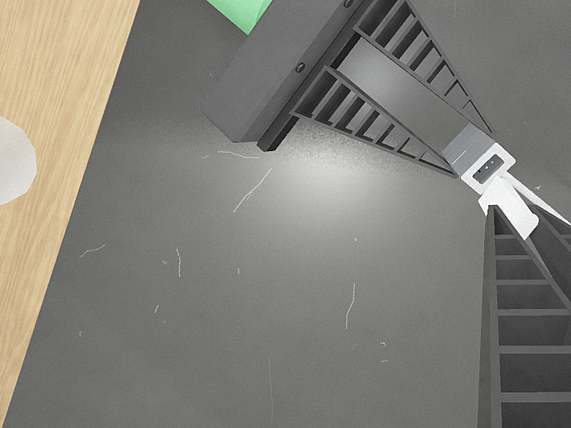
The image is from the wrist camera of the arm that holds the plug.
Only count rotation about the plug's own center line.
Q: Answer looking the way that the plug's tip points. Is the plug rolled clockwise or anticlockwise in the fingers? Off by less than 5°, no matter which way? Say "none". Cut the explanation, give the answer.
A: Clockwise
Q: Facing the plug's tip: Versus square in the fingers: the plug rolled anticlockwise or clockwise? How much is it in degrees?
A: 26.7° anticlockwise
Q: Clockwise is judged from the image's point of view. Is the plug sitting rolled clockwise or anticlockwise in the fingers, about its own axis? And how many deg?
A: 26.7° clockwise
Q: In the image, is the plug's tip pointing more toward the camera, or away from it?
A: Away
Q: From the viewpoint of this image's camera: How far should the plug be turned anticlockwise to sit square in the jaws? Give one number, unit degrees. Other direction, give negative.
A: 26.7
